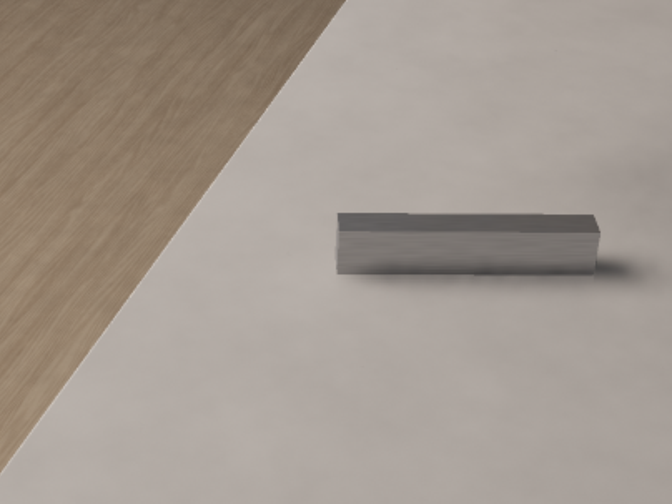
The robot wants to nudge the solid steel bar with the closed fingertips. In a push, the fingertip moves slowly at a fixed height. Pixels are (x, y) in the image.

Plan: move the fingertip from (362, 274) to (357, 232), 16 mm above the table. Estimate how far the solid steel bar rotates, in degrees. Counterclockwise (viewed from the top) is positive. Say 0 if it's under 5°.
-20
